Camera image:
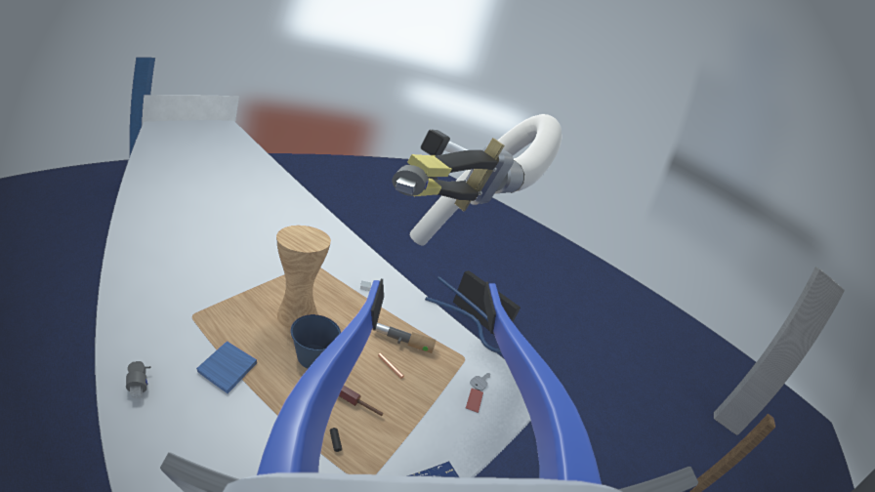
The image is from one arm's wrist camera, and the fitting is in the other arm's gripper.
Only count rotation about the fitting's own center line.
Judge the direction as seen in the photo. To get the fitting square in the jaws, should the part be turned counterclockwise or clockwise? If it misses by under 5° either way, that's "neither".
Clockwise
